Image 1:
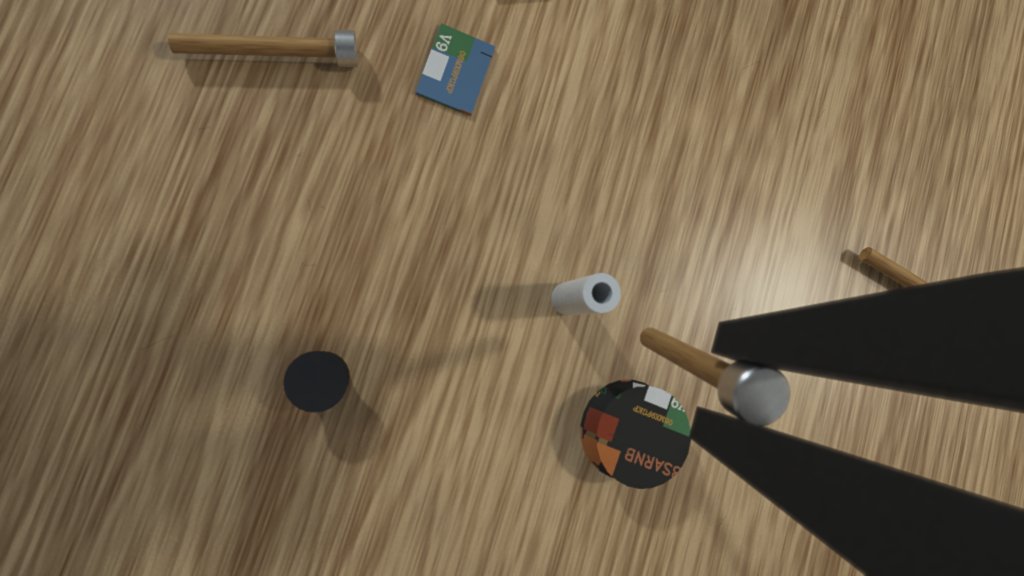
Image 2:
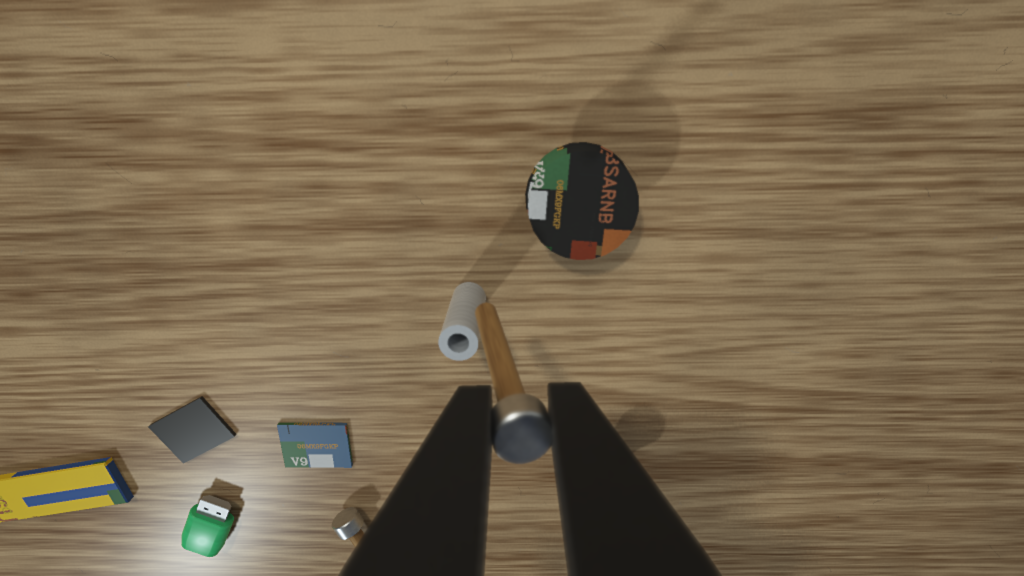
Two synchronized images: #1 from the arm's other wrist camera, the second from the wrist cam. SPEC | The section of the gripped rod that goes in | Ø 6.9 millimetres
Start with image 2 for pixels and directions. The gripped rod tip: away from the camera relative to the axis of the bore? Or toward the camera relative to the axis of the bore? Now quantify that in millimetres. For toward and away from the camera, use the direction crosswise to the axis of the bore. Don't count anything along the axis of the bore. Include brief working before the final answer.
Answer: Image 2: leading end at [485, 312], bore at [458, 343]
Image 1: leading end at [649, 337], bore at [602, 292]
Let g be the gap along the axis, d the offset away from image 2's camera, and s the offset to the right in image 2
s ≈ 6.9 mm
In image 2 it looks -11.4 mm out along the axis: 0.47 g + 0.88 d - 0.03 s = -11.4
In image 1 it looks 12.9 mm out along the axis: 0.36 g - 0.71 d - 0.6 s = 12.9
Solving: g = 10.8 mm, d = -18.5 mm
Answer: toward, 18.5 mm

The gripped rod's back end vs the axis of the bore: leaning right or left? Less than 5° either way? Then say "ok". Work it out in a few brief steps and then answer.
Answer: Leading end at [485, 312]
50 mm back along its center line: [512, 399]
If it were straight, that would be at [471, 400]
The difference has a component of 39.5 px right
At about 4.25 px/mm, that's 39.5 / 4.25 = 9.3 mm
Its back end leans asin(9.3 / 50) = 11° that way, so its leading end points left
Answer: right
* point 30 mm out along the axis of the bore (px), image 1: [638, 286]
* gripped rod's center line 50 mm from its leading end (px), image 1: [727, 378]
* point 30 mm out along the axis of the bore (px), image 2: [447, 389]
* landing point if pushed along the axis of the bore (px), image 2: [487, 299]
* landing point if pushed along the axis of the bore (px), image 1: [636, 336]

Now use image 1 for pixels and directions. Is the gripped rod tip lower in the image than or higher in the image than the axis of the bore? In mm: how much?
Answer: lower, 16.0 mm

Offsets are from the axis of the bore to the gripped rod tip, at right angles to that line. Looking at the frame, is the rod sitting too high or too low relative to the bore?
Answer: Too low
